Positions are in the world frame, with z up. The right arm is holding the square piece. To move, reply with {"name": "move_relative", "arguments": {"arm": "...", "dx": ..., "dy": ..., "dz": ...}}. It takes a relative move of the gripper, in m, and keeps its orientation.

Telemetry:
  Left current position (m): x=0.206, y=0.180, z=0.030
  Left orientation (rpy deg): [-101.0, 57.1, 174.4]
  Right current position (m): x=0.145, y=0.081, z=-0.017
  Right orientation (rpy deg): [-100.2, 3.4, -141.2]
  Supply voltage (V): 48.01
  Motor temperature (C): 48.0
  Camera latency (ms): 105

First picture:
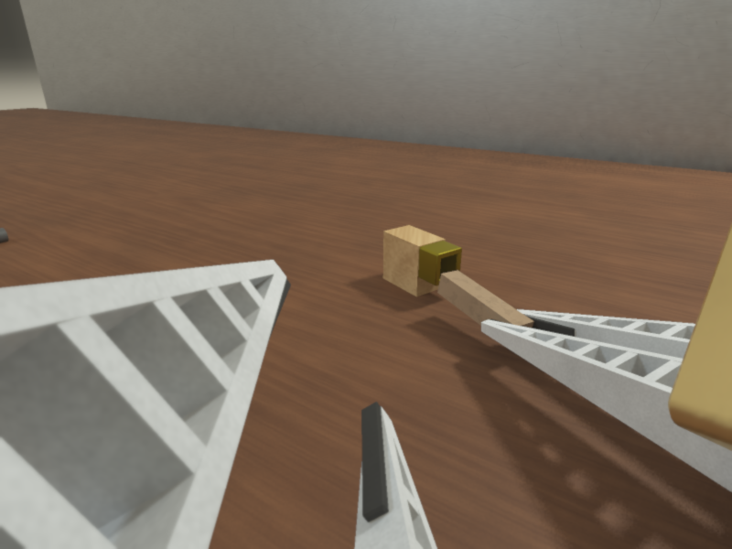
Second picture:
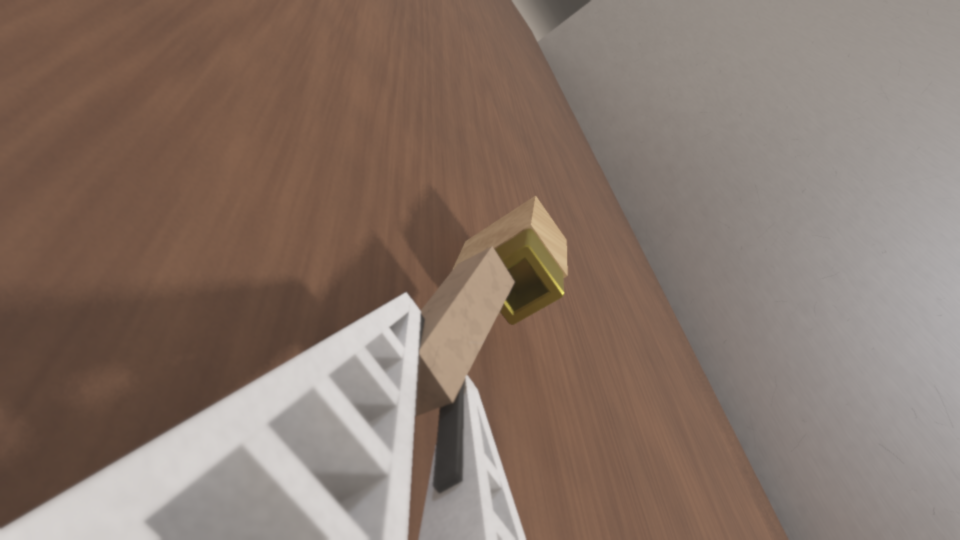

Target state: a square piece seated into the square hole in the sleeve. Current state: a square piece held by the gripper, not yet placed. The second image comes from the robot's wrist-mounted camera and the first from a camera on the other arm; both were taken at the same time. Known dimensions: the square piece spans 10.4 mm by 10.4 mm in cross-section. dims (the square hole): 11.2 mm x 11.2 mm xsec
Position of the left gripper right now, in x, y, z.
x=0.206, y=0.180, z=0.030
